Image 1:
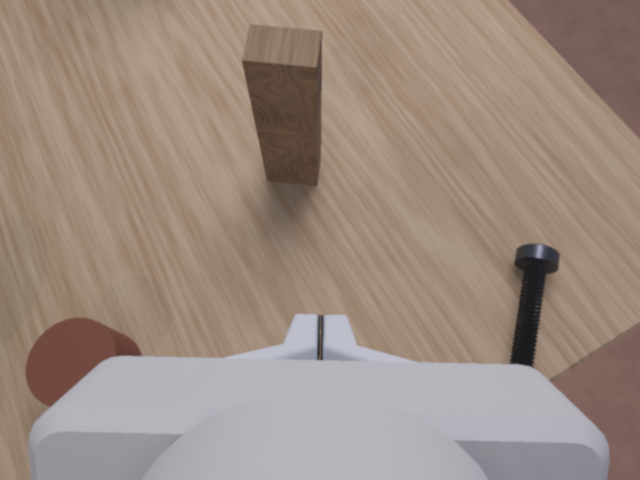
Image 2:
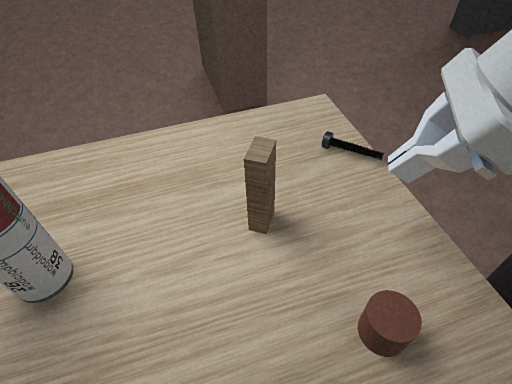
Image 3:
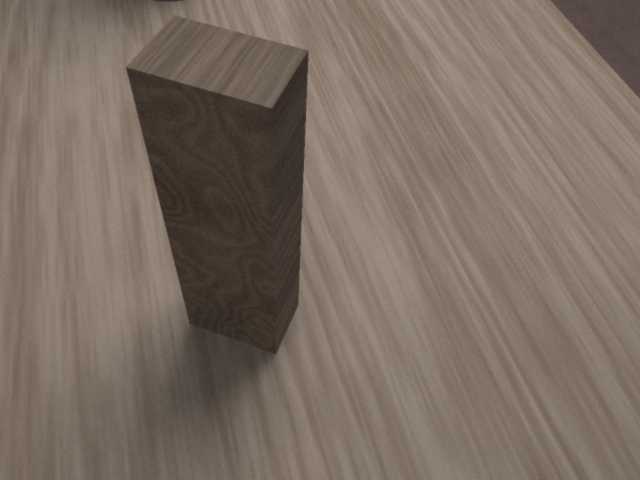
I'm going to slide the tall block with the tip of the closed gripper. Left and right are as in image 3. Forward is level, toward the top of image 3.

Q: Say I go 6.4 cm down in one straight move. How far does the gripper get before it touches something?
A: All the way
